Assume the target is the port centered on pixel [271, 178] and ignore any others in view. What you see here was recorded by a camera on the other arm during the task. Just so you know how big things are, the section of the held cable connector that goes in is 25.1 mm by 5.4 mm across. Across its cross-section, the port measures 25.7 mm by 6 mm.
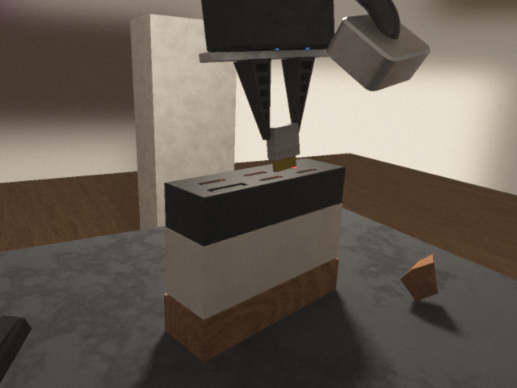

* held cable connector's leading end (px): [284, 168]
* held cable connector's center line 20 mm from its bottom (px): [283, 144]
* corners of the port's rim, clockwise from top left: [257, 179], [279, 175], [284, 176], [262, 181]
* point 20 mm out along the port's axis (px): [272, 154]
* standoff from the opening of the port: 8.3 mm
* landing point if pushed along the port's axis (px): [284, 178]

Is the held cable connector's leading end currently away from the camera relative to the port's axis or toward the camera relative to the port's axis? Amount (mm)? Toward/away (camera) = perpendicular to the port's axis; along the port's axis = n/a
Hard to tell from this view: somewhere between 6.0 mm toward and 8.0 mm away. A closer look or another angle would help.

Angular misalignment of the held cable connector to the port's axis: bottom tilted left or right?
right

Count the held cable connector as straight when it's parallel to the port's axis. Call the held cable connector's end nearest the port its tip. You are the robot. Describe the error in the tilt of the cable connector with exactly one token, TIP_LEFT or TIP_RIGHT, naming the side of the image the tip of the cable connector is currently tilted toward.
TIP_RIGHT

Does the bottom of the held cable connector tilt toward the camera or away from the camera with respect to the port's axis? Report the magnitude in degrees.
0 degrees

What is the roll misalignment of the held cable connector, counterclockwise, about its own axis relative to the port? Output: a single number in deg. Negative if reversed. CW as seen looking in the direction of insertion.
0
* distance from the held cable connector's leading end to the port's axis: 10.8 mm
